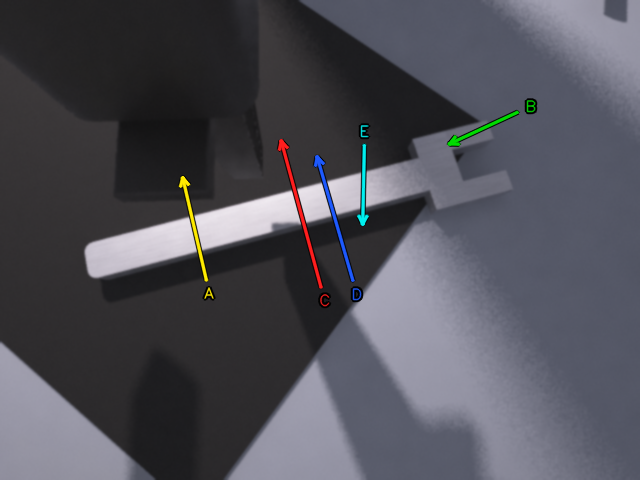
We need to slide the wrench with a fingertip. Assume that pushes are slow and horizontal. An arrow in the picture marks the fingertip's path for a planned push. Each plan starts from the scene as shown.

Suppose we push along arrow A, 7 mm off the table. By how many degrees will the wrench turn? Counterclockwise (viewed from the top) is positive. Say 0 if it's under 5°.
-23

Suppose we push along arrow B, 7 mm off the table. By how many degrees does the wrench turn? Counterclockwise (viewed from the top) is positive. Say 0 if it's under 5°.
0
